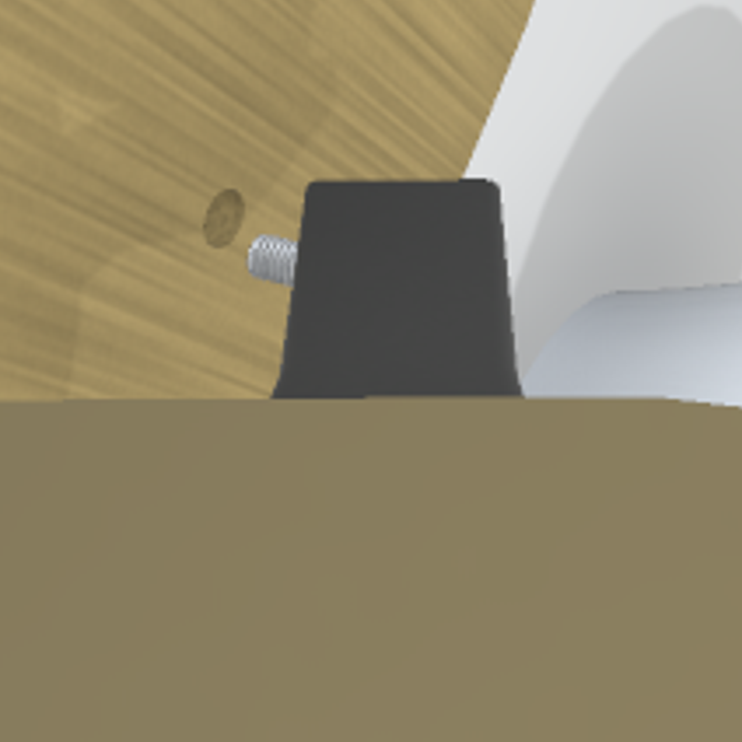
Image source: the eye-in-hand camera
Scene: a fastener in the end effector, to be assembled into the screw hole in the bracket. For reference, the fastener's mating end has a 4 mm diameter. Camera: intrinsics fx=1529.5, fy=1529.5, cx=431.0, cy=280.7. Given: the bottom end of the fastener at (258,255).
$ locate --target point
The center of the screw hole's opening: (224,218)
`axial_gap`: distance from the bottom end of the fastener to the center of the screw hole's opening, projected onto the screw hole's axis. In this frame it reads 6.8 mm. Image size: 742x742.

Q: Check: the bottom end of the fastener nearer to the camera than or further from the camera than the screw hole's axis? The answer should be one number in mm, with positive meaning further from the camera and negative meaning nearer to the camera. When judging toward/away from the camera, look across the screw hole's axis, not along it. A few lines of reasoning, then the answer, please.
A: Tip at (258,255), screw hole at (224,218)
Gap along the axis ≈ 6.8 mm
Pushed straight in, it lands at (199,233)
Its miss has a component of 18.1 px nearer to the camera
Scale that way ≈ 6.81 px/mm
Offset = 18.1 / 6.81 = 2.7 mm
Answer: -2.7

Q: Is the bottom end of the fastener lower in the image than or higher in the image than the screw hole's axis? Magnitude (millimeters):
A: lower, 2.0 mm
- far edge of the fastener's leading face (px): (269,259)
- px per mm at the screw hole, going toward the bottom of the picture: 11.1
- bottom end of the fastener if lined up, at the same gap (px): (283,240)
